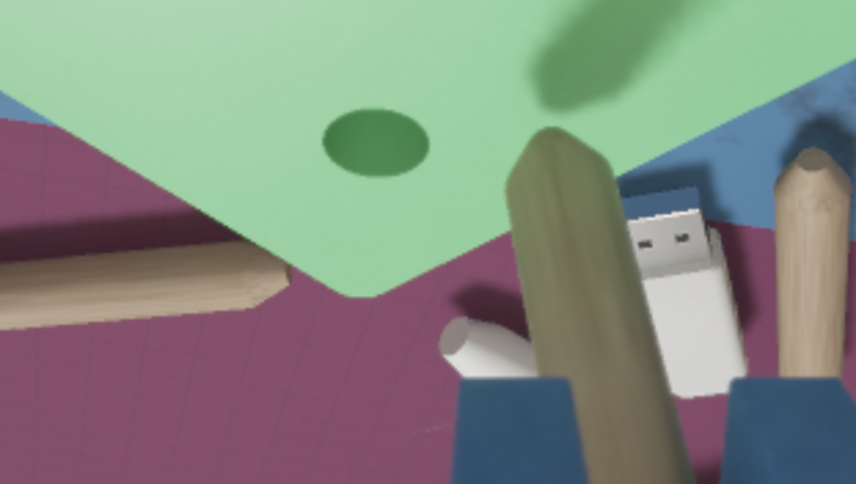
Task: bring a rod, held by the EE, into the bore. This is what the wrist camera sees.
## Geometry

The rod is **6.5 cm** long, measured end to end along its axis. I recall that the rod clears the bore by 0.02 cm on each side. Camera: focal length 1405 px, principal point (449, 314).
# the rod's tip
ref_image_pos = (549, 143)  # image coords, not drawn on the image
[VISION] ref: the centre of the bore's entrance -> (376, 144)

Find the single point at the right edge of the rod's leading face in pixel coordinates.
(571, 141)
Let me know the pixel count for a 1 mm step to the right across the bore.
10.2
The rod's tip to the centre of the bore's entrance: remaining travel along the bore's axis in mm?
4 mm
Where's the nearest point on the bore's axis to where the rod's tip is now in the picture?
(374, 172)
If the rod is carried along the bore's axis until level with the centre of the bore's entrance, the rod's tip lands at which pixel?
(548, 114)
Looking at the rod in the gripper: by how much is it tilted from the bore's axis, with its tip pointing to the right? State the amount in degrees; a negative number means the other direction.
-5.9
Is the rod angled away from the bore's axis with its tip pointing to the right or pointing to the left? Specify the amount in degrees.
left, 5.9 degrees
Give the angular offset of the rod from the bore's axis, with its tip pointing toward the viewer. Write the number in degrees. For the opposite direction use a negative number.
-10.3
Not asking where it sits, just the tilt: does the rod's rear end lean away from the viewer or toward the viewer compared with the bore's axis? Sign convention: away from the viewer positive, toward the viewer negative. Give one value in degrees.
-10.3
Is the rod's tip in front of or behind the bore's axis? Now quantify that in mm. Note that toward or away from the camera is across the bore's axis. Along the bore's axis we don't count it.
in front, 4 mm
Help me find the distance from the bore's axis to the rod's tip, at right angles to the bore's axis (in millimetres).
17 mm
